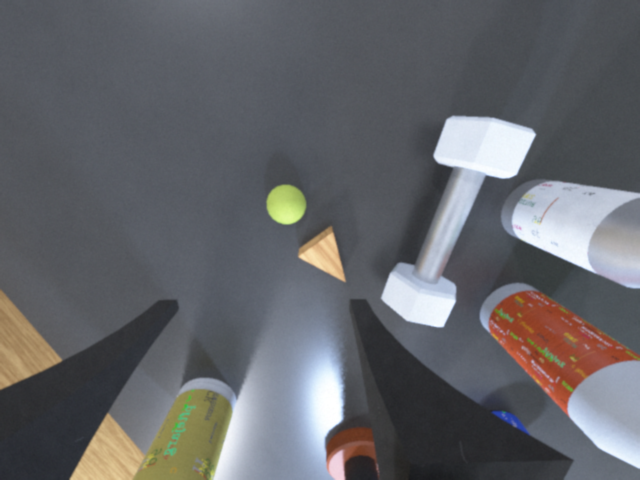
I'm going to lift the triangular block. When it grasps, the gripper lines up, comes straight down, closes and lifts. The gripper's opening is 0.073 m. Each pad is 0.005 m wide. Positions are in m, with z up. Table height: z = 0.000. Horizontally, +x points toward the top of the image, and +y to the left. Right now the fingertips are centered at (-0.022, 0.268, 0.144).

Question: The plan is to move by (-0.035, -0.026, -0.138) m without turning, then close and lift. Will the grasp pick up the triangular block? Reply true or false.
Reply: true

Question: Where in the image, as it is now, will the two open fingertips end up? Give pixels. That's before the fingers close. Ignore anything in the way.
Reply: (280, 253) and (354, 253)
